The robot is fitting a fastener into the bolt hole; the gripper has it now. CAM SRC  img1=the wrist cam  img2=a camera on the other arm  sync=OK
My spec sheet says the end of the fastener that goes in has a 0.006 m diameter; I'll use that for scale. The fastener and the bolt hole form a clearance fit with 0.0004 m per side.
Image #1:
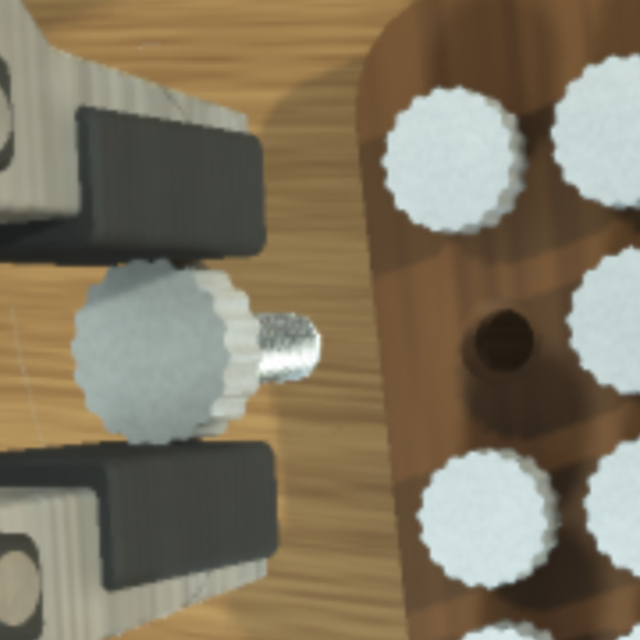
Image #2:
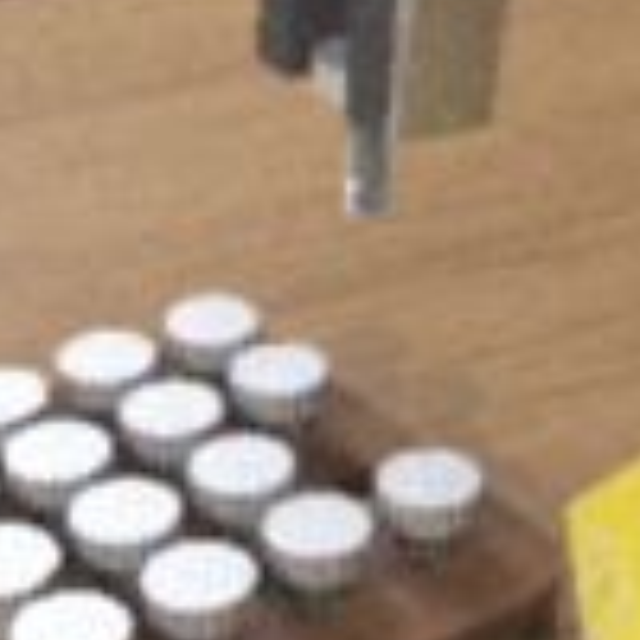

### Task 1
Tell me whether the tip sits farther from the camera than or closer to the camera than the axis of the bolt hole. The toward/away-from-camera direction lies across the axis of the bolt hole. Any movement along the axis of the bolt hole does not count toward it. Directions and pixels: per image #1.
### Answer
Farther
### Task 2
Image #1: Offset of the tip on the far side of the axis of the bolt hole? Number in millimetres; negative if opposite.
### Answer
+3.2
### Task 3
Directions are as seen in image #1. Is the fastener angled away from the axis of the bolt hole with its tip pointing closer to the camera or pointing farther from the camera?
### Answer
Closer
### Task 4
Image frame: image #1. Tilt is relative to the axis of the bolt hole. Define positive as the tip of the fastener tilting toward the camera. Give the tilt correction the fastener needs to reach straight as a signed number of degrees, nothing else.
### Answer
-2
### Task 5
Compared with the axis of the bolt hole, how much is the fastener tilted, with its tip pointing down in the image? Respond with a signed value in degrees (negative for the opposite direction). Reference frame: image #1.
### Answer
-1
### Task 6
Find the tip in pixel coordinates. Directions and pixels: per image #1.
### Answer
[292, 346]
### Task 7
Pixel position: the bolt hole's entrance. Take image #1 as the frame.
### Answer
[499, 341]
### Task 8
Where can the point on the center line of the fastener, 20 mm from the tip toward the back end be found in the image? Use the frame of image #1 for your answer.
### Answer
[166, 352]
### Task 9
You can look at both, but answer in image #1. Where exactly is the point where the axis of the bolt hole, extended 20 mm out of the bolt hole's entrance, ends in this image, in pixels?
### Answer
[428, 342]
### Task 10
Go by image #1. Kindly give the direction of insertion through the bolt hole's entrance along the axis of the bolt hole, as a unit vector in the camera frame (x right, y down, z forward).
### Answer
[0.41, -0.14, 0.90]
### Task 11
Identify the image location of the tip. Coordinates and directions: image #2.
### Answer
[366, 210]
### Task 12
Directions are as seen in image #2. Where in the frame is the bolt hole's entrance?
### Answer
[352, 481]
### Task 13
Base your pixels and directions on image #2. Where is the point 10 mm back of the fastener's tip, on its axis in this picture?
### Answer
[366, 142]
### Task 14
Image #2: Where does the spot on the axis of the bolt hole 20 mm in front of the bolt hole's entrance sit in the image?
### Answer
[349, 362]
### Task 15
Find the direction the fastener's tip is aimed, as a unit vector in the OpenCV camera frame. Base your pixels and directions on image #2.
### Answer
[-0.03, 0.88, 0.48]
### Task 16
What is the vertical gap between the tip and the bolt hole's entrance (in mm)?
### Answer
43.0 mm
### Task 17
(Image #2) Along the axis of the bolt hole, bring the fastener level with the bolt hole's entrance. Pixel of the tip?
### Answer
[370, 474]
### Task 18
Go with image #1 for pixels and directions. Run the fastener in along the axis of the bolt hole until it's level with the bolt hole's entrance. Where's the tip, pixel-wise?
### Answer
[472, 343]
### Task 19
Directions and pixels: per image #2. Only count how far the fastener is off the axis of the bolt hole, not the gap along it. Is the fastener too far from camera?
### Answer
Yes
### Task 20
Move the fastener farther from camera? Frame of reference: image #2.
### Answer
No
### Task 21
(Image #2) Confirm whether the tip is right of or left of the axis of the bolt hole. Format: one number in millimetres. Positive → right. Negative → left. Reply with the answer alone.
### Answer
+2.7
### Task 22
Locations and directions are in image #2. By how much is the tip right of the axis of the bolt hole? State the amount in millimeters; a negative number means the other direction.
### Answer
+2.7
